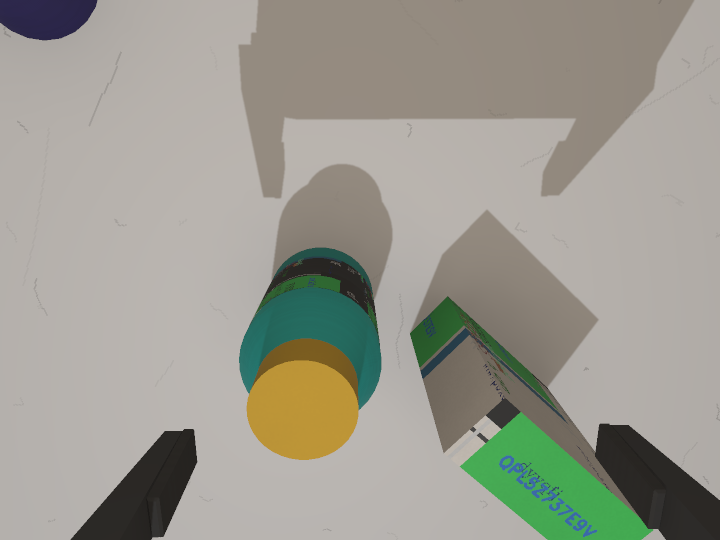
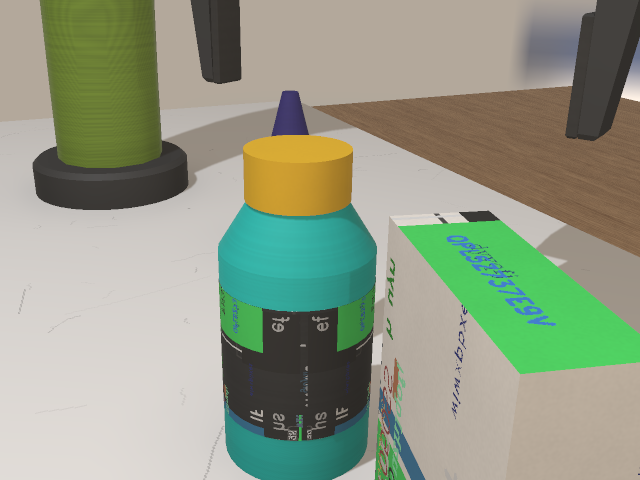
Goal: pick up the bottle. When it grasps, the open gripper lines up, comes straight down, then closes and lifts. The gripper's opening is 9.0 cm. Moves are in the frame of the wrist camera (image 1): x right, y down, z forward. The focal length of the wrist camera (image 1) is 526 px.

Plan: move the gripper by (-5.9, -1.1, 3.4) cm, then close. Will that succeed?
No.

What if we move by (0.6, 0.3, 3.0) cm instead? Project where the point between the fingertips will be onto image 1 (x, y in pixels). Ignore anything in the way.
(410, 418)

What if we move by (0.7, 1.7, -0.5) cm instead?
(432, 529)

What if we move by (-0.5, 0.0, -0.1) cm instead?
(376, 443)

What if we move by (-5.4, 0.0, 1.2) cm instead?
(176, 426)
